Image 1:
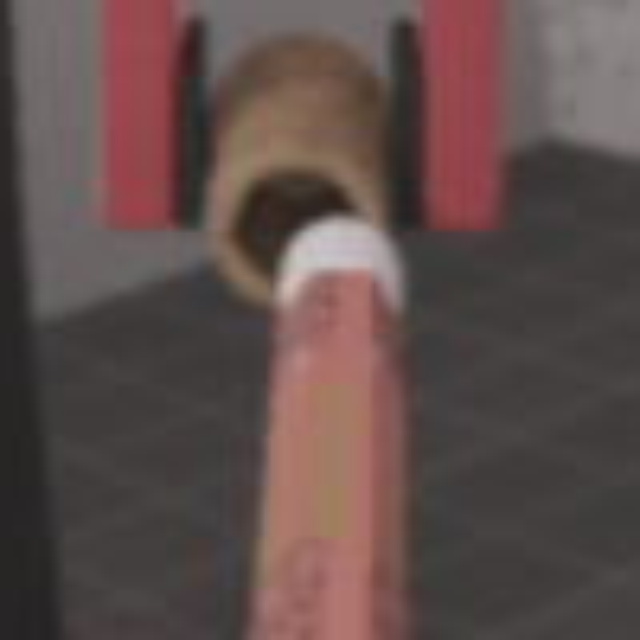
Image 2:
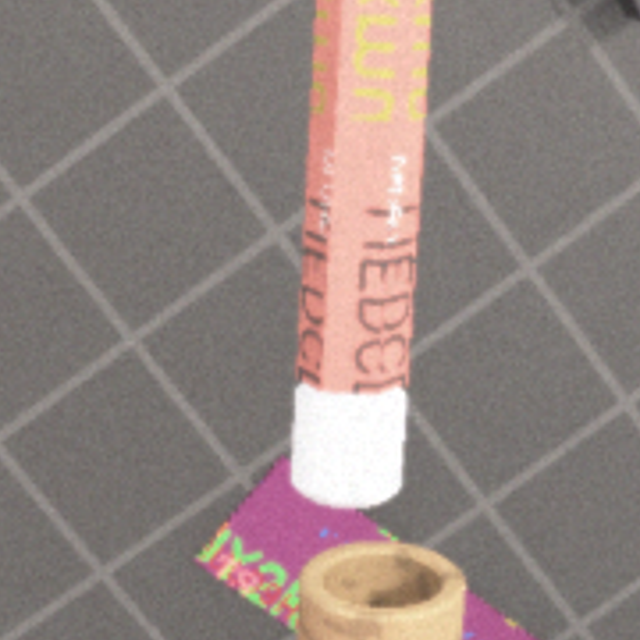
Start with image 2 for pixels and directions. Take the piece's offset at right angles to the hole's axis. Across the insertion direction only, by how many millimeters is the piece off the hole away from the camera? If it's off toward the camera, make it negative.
+1.5 mm
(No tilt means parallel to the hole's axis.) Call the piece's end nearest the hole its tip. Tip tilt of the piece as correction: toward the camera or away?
As correction, the tip should be tilted 6° away from the camera.
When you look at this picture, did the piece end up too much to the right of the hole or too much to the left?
left
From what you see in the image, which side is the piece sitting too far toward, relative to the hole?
The left
